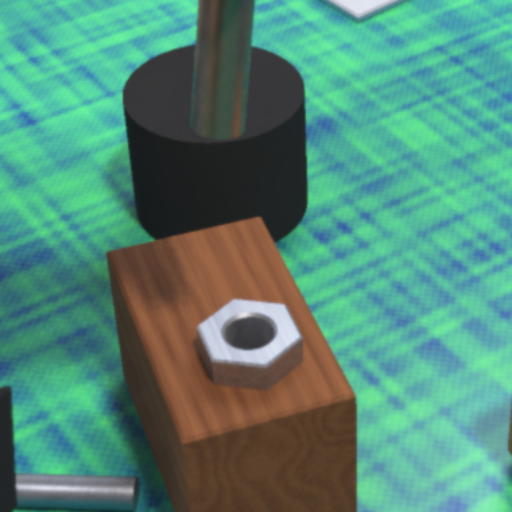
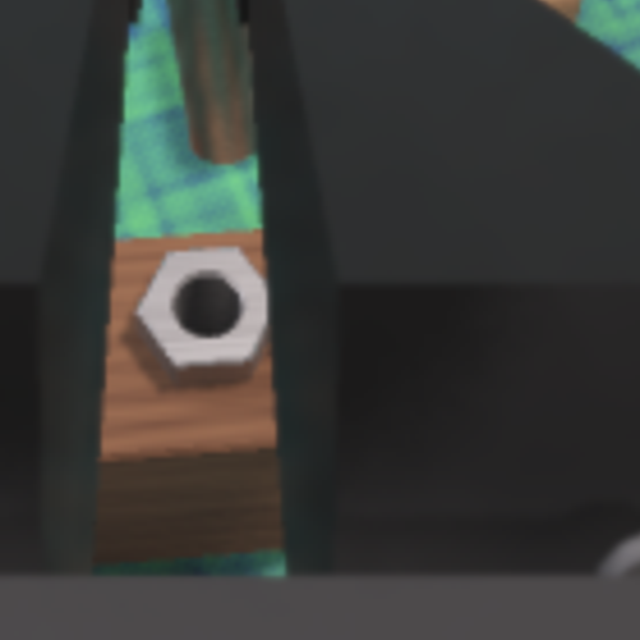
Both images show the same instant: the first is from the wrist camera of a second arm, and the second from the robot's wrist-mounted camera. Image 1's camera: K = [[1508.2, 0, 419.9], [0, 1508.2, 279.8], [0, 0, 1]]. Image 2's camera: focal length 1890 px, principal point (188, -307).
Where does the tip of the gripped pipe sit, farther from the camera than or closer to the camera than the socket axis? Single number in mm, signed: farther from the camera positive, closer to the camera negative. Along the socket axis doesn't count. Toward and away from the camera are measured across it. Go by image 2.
-3.0

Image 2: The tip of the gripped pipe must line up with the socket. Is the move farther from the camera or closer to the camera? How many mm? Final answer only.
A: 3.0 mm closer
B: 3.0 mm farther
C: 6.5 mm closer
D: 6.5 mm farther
B

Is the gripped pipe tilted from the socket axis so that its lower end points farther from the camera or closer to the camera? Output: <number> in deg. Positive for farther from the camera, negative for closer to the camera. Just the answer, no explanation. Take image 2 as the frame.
-9

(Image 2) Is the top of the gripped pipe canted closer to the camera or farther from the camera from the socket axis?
Farther

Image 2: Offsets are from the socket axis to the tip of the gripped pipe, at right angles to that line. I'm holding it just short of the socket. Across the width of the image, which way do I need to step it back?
To the left.

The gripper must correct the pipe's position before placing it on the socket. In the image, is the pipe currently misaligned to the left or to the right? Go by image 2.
To the right
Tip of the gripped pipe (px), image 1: (217, 127)
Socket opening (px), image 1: (249, 330)
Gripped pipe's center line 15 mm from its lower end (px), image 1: (224, 33)
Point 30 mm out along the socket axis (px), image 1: (240, 188)
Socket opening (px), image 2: (208, 304)
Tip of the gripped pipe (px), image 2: (225, 136)
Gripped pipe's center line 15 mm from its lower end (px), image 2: (211, 39)
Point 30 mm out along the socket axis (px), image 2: (210, 176)
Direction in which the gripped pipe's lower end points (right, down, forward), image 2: [0.11, 0.81, 0.57]
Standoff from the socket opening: 43.1 mm
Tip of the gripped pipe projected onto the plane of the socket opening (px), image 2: (220, 326)
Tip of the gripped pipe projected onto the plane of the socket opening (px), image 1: (233, 340)
